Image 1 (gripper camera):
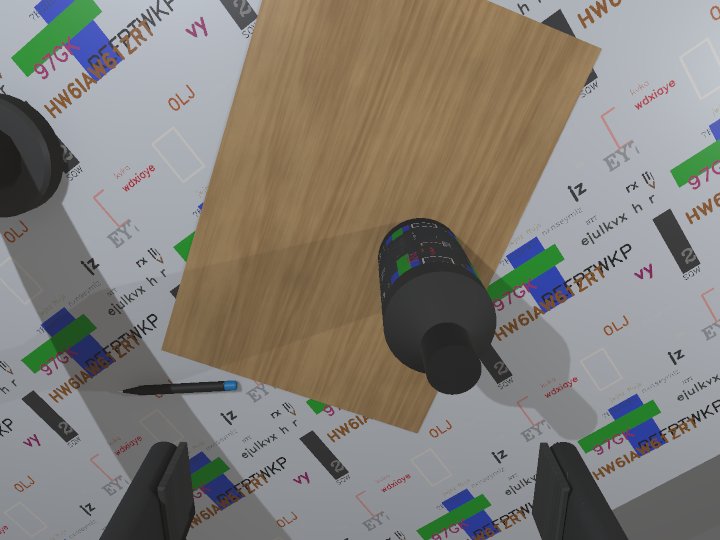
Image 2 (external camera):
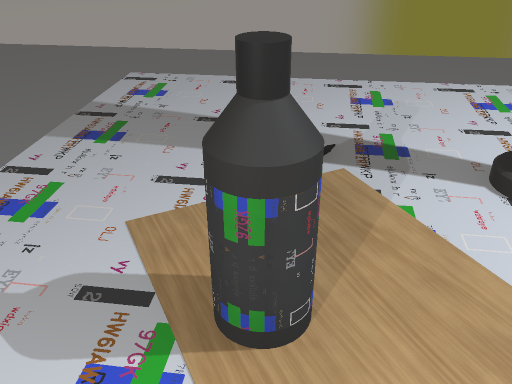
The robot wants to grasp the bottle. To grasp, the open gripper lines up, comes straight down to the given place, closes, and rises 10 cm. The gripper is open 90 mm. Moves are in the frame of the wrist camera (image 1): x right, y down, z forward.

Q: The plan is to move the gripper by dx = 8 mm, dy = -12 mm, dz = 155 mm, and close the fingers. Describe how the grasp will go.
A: A finger hits the bottle on the way in.

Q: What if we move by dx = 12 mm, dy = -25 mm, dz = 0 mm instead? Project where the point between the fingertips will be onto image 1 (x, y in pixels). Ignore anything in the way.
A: (408, 382)

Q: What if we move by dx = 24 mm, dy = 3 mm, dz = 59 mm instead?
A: (427, 425)

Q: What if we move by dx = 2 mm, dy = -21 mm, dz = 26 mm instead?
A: (368, 378)

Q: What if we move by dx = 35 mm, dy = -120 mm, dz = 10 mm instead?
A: (487, 35)
